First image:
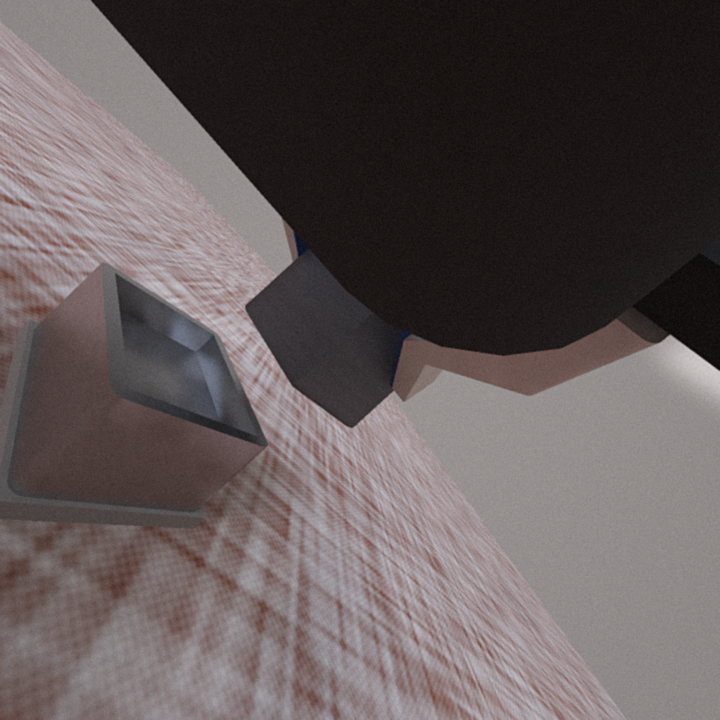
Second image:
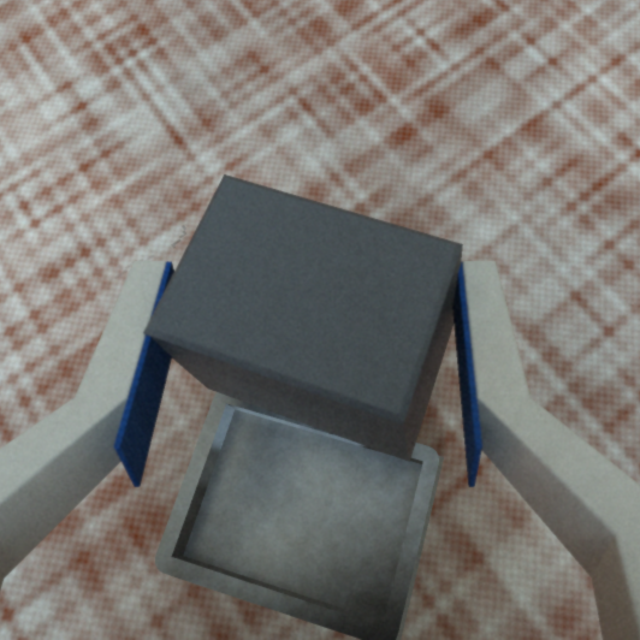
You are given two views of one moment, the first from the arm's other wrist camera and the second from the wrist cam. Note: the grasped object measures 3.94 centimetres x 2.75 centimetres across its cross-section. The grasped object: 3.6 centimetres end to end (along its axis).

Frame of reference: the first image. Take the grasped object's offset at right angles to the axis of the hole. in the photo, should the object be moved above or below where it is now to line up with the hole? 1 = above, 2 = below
1

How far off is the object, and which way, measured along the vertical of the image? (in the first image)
21 mm toward the bottom
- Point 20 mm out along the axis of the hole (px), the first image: (249, 292)
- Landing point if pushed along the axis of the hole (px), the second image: (339, 367)
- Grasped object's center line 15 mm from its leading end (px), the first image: (333, 332)
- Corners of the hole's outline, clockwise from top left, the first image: (114, 272), (213, 334), (257, 436), (129, 388)
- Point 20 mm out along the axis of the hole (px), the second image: (282, 503)
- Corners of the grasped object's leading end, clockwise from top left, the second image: (270, 265), (449, 322), (406, 455), (216, 386)

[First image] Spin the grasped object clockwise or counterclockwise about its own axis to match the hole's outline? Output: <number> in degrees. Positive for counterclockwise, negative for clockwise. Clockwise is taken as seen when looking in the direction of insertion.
+4
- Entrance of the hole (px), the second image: (299, 508)
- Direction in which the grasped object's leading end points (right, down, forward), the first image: [-0.74, 0.67, -0.01]

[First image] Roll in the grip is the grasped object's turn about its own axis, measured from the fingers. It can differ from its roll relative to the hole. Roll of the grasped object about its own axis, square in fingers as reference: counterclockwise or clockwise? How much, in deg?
Clockwise, 20°
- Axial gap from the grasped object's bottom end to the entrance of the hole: 12 mm
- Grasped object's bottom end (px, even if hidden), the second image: (333, 354)

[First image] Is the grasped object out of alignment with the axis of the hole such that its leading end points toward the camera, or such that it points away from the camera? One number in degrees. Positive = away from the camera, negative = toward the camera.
-3

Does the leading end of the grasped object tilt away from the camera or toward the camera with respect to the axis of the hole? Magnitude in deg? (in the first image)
Toward, 3°
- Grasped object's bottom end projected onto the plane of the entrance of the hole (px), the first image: (265, 394)
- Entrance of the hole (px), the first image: (184, 353)
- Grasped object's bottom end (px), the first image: (294, 367)

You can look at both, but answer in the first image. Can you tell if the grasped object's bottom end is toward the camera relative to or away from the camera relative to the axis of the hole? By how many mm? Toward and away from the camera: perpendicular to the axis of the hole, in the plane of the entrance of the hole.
Away, 17 mm

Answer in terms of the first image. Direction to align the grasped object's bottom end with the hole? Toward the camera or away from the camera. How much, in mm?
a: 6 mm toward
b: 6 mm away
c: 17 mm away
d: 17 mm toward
d
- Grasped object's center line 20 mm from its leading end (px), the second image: (319, 320)
